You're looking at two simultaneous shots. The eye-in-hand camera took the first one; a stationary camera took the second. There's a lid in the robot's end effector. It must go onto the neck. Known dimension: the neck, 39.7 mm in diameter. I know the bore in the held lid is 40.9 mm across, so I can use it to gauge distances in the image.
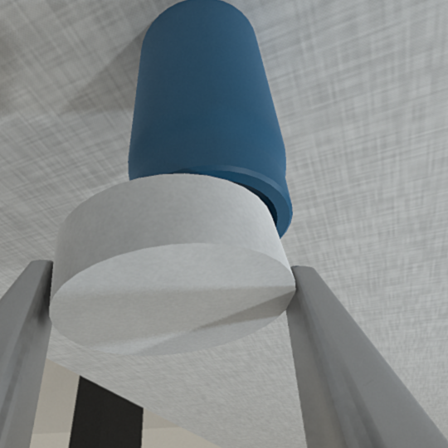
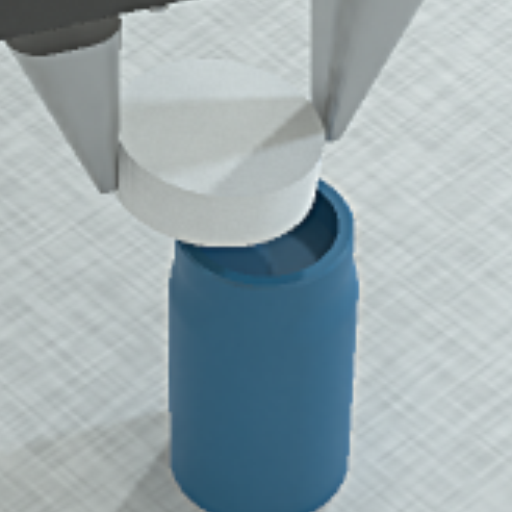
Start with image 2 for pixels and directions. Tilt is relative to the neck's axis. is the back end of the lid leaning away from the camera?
yes
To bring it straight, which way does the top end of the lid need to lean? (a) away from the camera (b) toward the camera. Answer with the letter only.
b
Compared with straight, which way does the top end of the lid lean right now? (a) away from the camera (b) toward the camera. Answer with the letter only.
a
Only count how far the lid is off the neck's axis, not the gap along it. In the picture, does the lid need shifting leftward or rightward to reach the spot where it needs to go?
It needs shifting rightward.
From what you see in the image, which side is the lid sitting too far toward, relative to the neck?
The left
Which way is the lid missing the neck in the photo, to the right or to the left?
It's missing it to the left.
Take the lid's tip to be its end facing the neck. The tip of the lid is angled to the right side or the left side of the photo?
It is angled to the left side.
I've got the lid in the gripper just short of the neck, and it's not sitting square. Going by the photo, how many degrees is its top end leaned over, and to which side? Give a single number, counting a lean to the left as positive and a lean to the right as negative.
-6.9°
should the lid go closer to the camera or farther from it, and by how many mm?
closer to the camera, 2.7 mm
